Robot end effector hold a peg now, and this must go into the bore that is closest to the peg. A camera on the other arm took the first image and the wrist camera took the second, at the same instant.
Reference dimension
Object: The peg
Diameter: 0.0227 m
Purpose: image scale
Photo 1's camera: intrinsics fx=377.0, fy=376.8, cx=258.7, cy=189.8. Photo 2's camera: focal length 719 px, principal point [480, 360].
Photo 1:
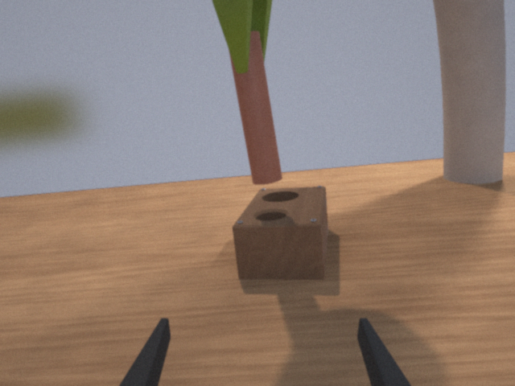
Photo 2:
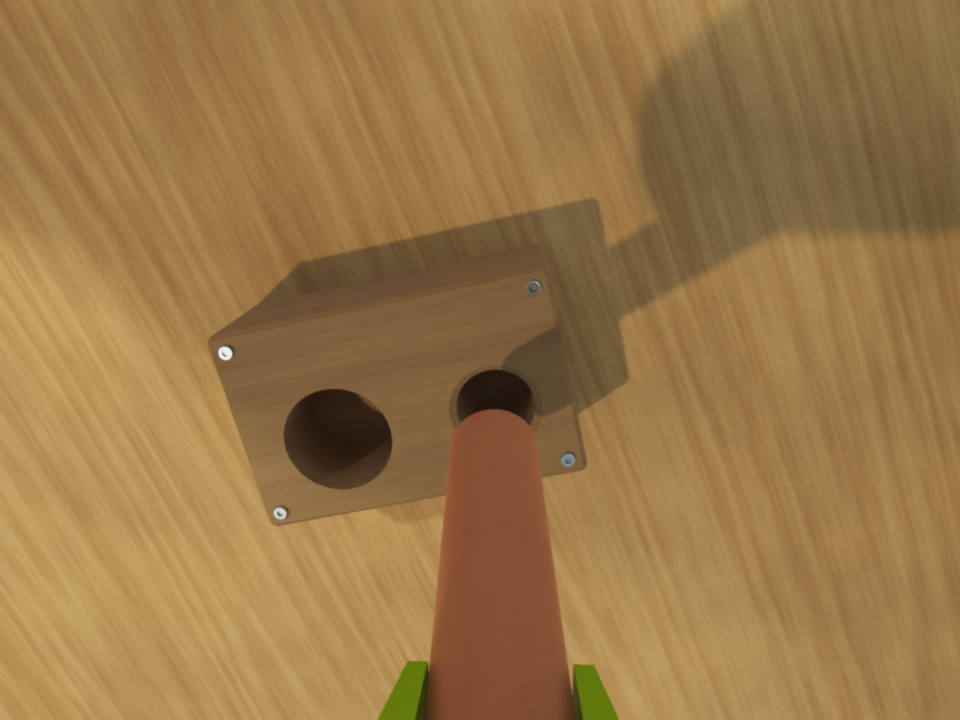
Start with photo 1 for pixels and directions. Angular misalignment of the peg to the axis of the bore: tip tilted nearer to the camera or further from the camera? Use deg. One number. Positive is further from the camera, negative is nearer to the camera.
0

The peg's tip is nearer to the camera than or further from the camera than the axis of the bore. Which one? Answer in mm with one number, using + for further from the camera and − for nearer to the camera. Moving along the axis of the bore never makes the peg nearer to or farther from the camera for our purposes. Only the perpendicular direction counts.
0

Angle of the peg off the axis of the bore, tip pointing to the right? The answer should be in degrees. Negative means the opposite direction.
4

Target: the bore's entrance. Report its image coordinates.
[270, 214]

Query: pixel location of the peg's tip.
[267, 180]

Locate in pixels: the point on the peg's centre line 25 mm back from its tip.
[262, 147]

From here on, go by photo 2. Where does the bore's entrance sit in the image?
[495, 409]

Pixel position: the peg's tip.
[493, 448]

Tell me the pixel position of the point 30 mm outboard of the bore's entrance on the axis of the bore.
[493, 452]

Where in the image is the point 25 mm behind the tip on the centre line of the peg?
[494, 500]

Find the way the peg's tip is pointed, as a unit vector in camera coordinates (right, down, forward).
[0.01, -0.36, 0.93]

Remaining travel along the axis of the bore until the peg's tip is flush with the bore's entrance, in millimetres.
27 mm

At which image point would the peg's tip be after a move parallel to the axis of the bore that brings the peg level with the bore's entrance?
[495, 410]

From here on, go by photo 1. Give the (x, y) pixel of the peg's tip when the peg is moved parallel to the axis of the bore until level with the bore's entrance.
[270, 214]
